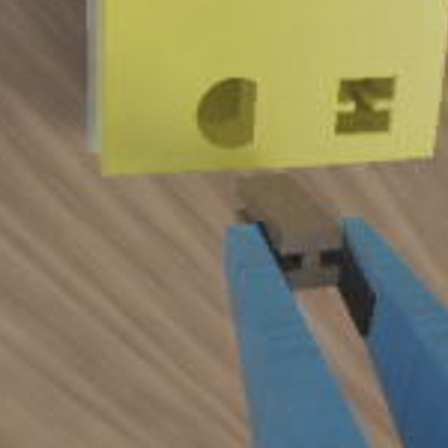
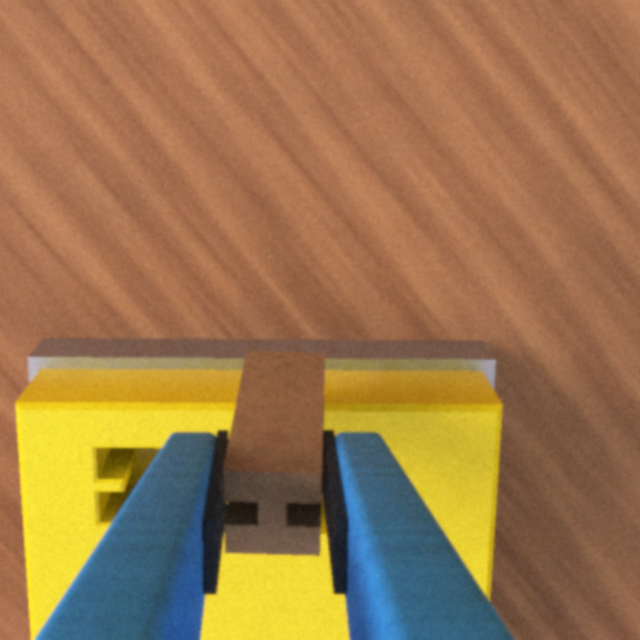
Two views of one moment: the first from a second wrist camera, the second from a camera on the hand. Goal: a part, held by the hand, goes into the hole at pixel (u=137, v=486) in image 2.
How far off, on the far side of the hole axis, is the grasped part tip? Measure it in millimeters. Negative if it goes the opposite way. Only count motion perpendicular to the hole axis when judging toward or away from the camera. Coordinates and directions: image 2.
-22.6

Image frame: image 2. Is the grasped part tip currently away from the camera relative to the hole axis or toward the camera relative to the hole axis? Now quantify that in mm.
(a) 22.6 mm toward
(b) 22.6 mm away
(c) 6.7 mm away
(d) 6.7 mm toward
a

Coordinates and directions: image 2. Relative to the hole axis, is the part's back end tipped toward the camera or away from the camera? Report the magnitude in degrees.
away, 8°

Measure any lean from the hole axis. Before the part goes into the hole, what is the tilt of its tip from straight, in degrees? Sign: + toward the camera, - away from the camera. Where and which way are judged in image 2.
+8°

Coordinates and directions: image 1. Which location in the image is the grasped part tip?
(261, 200)

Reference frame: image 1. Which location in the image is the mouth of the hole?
(365, 106)

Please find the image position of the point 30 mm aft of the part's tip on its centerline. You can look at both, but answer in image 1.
(305, 253)

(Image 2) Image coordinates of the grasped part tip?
(285, 386)

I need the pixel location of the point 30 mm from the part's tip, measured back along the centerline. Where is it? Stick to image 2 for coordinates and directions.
(273, 499)

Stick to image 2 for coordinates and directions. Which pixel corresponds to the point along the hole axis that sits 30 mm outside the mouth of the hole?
(104, 584)

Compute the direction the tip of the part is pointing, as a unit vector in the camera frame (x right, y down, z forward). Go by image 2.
[0.04, -0.39, 0.92]

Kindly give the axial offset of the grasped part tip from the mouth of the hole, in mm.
4.8 mm

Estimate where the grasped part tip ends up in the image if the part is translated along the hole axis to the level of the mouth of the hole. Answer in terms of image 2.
(285, 376)

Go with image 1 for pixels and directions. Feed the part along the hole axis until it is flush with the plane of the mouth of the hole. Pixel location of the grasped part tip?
(256, 190)

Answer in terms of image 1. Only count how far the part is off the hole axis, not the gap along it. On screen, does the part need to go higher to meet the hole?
Yes

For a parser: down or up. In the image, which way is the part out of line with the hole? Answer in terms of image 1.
down
